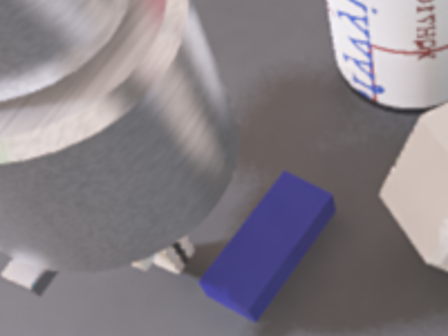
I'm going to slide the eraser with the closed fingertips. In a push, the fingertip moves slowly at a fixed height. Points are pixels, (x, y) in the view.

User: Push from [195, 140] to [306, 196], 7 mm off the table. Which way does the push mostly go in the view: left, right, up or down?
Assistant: right

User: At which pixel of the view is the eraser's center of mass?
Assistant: [270, 244]

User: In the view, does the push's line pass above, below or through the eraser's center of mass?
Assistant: Above it

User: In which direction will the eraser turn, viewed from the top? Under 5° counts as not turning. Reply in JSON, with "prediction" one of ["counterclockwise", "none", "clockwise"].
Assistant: {"prediction": "clockwise"}
